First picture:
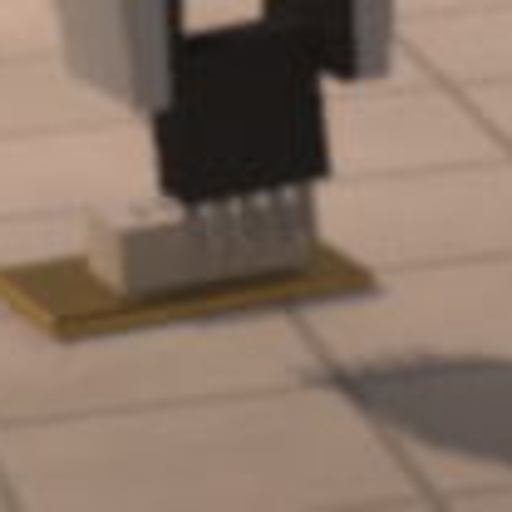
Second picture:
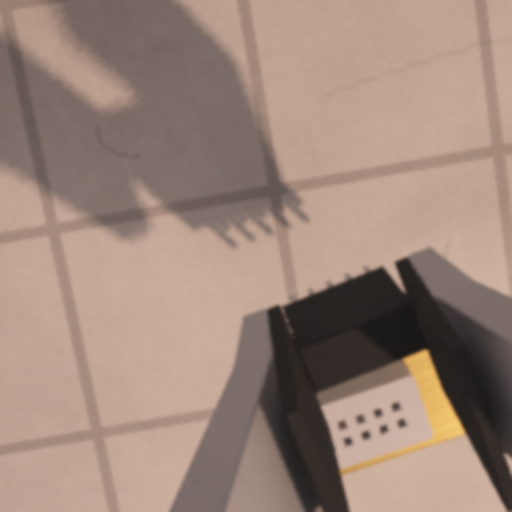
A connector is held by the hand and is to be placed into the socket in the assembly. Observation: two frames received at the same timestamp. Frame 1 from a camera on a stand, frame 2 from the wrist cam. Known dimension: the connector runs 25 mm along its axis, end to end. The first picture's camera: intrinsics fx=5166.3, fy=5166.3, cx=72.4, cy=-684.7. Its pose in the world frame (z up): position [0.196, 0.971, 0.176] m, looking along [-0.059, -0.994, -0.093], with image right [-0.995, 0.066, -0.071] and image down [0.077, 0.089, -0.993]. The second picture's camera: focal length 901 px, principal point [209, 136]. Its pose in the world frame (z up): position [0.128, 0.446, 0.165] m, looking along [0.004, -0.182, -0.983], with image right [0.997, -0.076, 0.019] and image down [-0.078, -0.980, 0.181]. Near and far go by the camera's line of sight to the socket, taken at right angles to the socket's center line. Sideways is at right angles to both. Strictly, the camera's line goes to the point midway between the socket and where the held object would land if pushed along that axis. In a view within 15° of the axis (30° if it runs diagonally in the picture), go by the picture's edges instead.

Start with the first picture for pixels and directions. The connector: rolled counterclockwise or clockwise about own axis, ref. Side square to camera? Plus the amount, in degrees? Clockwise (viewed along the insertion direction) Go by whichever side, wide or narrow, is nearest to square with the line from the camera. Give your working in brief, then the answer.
Across its tip, its midline runs from [192, 257] to [311, 231]
Square to the camera, that would run from [187, 251] to [316, 237]
So it's rolled about 21° counterclockwise
=> Counterclockwise, 21°

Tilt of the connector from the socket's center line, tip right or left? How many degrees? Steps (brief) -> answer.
Tip at [252, 244]
20 mm back along its center line: [233, 76]
If it were straight, that would be at [240, 75]
The difference has a component of 6.5 px left
At about 8.67 px/mm, that's 6.5 / 8.67 = 0.7 mm
Its rear end leans asin(0.7 / 20) = 2° that way, so its tip points right
=> Right, 2°

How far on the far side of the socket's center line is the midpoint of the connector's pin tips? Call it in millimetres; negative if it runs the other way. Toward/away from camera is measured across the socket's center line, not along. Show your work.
The first picture: tip at [252, 244], socket at [192, 202]
The second picture: tip at [332, 292], socket at [363, 427]
Let g be the gap along the axis, d the offset away from the first picture's camera, and s the offset to the right in the first picture
s ≈ 6.7 mm
In the first picture it looks -5.3 mm out along the axis: 0.97 g + 0.26 d = -5.3
In the second picture it looks -23.1 mm out along the axis: 0.5 g + 0.81 d - 0.31 s = -23.1
Solving: g = 1.8 mm, d = -27.1 mm
=> -27.1

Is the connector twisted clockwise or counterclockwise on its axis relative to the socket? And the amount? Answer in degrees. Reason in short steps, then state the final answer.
Across its tip, its midline runs from [192, 257] to [311, 231]
Matched to the socket, that would run from [191, 257] to [312, 232]
So it's rolled about 2° counterclockwise
=> Counterclockwise, 2°

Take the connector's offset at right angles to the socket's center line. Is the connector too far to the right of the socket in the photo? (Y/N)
Y

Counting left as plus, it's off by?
-6.7 mm
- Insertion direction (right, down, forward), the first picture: [0.07, 0.99, 0.09]
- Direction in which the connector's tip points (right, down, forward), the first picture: [0.11, 0.99, 0.10]
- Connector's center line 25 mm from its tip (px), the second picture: [363, 348]
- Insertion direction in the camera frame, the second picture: [-0.02, -0.18, 0.98]
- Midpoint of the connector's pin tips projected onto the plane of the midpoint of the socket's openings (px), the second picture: [330, 288]
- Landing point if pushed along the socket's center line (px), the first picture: [253, 260]
